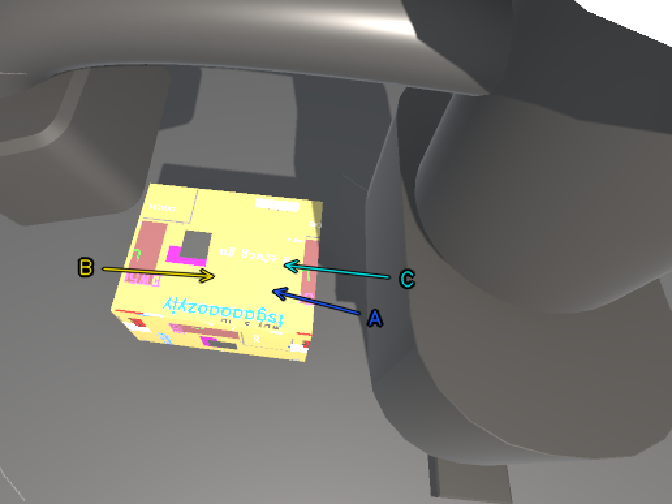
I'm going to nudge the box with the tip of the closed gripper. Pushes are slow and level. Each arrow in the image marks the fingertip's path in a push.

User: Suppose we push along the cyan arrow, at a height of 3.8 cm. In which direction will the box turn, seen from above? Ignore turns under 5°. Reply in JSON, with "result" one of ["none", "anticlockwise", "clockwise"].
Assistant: {"result": "none"}
